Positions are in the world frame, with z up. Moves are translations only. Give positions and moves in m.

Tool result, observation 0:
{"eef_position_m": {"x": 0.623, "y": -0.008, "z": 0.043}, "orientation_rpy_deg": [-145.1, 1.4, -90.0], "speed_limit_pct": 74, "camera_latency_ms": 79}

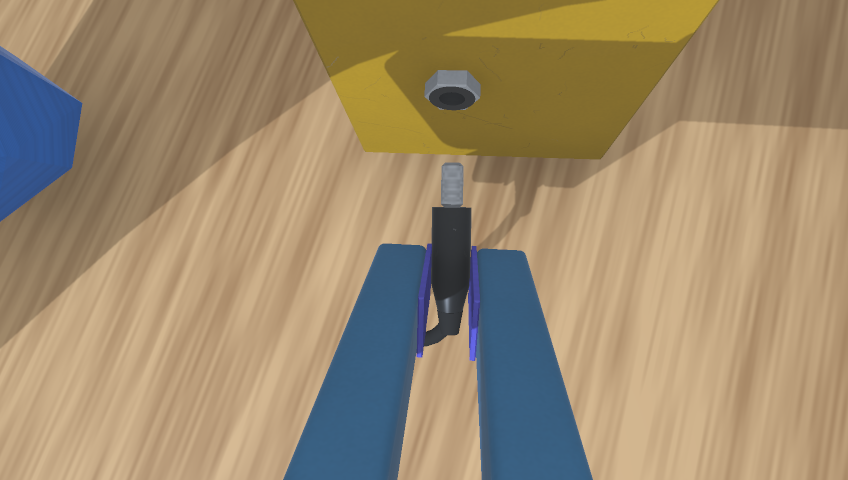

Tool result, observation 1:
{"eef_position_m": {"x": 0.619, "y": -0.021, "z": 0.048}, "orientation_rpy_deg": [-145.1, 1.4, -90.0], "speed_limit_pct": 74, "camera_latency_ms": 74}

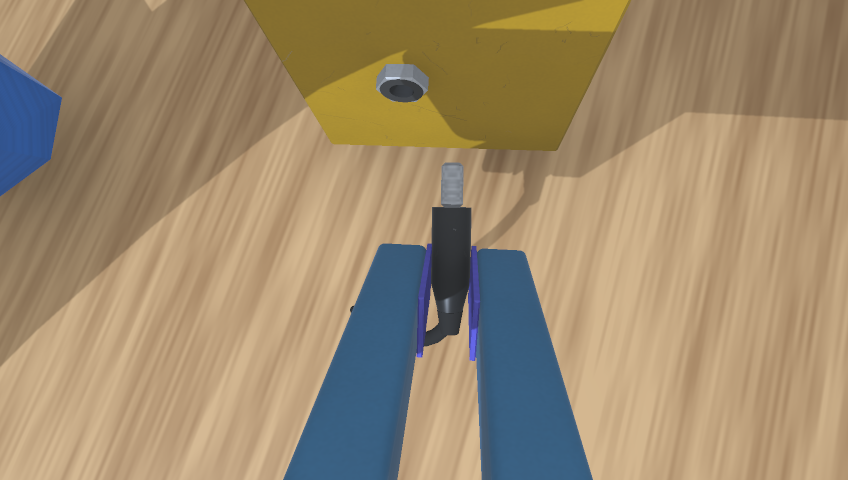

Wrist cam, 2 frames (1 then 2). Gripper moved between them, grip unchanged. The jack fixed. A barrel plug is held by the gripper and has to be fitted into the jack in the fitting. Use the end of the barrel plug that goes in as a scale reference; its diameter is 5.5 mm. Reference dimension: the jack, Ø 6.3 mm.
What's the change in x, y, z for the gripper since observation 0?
{"x": -0.004, "y": -0.013, "z": 0.005}

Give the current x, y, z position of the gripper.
{"x": 0.619, "y": -0.021, "z": 0.048}

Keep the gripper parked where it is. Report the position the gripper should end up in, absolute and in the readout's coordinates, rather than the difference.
{"x": 0.619, "y": -0.021, "z": 0.048}
